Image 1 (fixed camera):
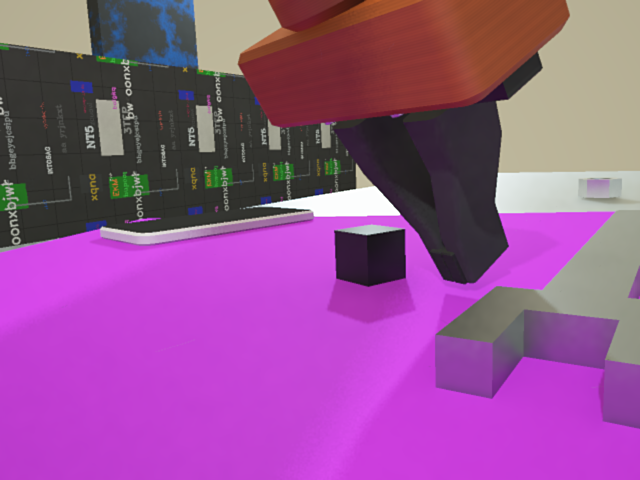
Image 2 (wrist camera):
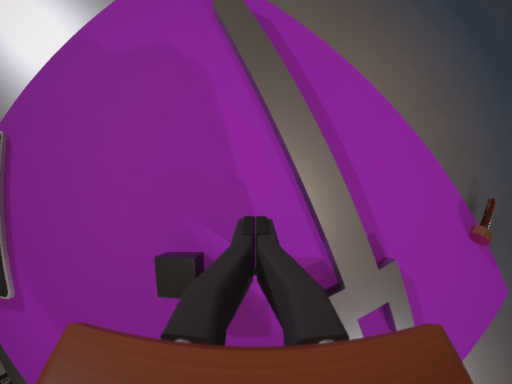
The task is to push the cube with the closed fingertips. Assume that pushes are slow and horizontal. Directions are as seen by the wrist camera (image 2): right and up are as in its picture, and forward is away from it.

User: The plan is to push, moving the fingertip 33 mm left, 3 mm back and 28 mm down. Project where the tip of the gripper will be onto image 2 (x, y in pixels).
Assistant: (192, 290)

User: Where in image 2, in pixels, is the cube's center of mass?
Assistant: (181, 273)

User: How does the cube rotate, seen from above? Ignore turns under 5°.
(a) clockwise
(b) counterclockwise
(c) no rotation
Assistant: a

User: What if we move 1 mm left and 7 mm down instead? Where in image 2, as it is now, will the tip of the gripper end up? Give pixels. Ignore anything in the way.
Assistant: (254, 251)

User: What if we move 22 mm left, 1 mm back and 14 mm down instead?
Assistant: (212, 263)

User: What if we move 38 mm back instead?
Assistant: (254, 258)

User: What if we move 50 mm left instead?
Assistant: (160, 236)
